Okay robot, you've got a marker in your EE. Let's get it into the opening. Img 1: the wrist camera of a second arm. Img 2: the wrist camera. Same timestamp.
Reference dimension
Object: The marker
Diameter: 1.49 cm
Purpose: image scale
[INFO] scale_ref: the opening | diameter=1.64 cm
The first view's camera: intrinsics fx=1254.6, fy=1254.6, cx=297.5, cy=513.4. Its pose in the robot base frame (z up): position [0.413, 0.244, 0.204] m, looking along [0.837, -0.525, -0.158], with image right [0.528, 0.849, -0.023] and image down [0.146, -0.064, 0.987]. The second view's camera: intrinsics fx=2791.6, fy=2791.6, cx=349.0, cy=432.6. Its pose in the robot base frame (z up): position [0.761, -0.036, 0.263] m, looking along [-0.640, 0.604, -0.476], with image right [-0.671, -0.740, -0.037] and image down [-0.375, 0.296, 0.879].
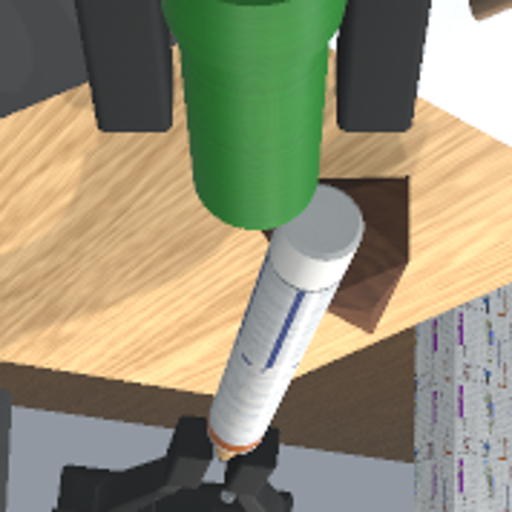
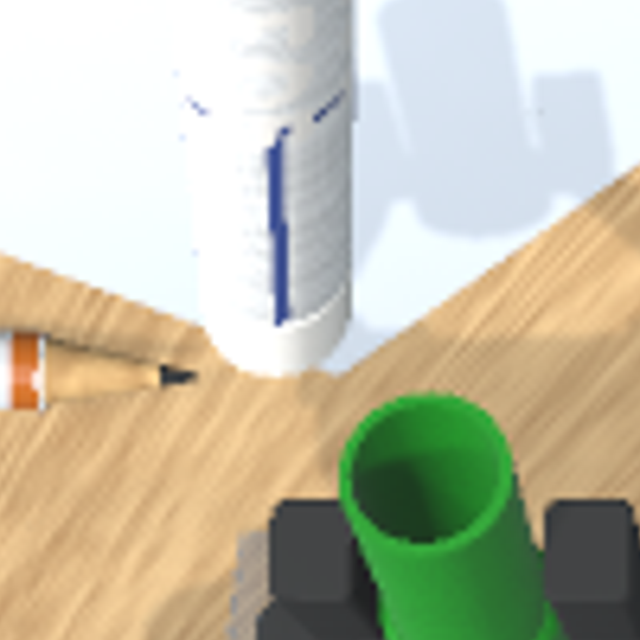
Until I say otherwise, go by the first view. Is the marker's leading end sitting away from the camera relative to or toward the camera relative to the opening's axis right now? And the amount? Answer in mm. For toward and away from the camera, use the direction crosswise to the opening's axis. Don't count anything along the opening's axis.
Away, 7.0 mm
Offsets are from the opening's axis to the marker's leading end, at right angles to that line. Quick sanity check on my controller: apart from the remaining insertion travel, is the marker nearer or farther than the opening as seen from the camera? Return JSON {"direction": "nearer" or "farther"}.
{"direction": "farther"}
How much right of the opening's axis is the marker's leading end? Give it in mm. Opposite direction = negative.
+11.3
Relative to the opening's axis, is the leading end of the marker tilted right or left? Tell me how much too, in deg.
Right, 9°
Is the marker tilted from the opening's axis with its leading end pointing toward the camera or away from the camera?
Away
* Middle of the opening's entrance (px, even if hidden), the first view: [255, 172]
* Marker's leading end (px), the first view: [323, 219]
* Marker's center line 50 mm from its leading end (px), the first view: [274, 334]
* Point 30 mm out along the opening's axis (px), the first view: [256, 259]
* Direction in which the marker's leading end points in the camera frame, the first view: [0.19, -0.27, -0.94]
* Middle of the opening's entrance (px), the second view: [424, 472]
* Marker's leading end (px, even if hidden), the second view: [277, 312]
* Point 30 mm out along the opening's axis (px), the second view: [384, 356]
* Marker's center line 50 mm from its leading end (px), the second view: [265, 69]
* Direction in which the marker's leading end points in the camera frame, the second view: [0.00, 0.37, 0.93]
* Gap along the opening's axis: 27.3 mm
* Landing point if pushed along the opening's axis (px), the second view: [322, 420]
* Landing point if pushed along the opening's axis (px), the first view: [331, 135]
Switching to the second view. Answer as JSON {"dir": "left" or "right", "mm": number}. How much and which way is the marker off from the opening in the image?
{"dir": "left", "mm": 8.4}
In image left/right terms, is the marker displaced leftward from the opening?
Yes
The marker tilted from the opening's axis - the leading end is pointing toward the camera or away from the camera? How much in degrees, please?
Away, 5°
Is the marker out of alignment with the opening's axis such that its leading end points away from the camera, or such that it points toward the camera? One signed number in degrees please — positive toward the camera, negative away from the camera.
-5
